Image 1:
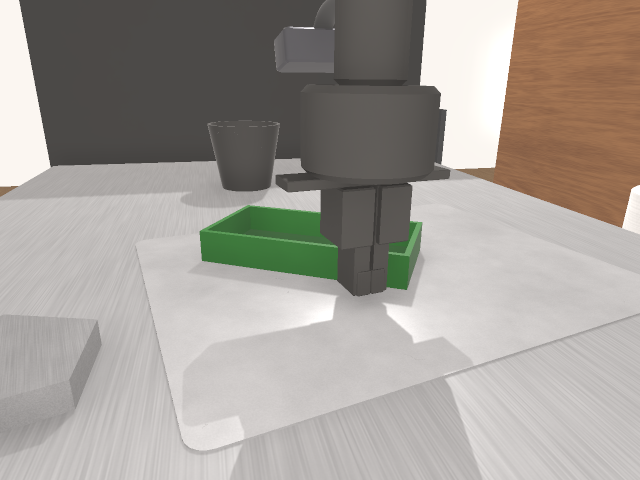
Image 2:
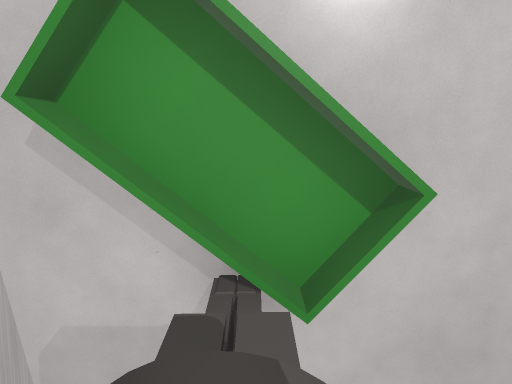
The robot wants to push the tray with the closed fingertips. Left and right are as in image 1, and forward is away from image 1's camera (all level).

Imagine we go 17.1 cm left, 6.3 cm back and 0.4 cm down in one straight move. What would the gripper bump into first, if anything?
The pentagonal steel block
